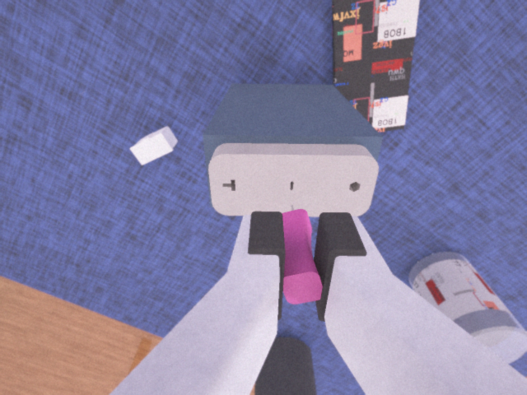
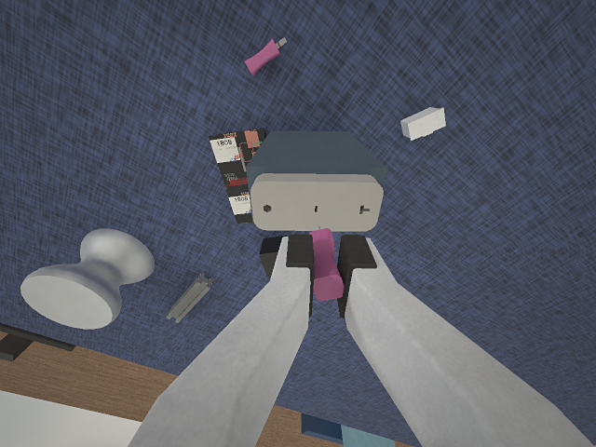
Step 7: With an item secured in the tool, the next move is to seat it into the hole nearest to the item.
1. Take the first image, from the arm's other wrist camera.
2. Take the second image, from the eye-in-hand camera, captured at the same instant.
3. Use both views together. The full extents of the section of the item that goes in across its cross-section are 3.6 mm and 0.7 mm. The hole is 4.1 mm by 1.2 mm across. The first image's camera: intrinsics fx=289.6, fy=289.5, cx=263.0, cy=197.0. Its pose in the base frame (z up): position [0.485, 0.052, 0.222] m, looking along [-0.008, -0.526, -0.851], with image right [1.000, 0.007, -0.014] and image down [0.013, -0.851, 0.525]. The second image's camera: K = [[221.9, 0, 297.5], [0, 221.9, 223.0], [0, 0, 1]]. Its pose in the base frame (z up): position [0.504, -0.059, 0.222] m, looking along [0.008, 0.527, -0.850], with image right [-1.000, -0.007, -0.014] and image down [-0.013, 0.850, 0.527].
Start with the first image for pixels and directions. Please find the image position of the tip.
(293, 208)
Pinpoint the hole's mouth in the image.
(291, 186)
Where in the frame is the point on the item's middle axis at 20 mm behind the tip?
(297, 247)
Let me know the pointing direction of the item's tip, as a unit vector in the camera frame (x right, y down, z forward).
[0.02, -0.53, 0.85]
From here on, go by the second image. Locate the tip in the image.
(319, 229)
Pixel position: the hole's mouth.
(316, 209)
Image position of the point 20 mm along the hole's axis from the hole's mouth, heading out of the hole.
(318, 230)
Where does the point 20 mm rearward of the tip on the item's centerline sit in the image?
(324, 257)
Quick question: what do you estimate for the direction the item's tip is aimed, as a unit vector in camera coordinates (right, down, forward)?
[0.01, -0.52, 0.85]
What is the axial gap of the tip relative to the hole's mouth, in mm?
17.6
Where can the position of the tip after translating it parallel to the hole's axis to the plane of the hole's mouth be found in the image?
(317, 210)
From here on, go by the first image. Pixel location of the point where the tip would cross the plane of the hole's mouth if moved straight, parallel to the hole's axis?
(289, 184)
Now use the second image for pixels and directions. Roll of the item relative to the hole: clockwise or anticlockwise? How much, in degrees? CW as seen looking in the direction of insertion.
Can't tell exactly from this view: somewhere between 9° anticlockwise and 39° anticlockwise. I'd look again from closer, or from another side.
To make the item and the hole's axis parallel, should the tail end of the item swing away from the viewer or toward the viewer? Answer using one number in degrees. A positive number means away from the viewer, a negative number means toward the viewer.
0
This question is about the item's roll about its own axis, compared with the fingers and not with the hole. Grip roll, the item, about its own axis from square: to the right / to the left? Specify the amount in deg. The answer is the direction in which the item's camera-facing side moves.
Unclear from this view: somewhere between 42° left and 11° left. I'd look again from closer, or from another side.
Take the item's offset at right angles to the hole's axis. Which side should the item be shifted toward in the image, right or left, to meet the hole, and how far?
Left, 0.7 mm
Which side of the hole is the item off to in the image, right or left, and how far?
Right, 0.7 mm
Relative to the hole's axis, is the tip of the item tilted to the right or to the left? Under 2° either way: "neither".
neither
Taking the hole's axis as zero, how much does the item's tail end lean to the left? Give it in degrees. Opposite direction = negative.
0
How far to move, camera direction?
0.9 mm toward the camera.
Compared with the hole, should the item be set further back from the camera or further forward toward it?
Further forward
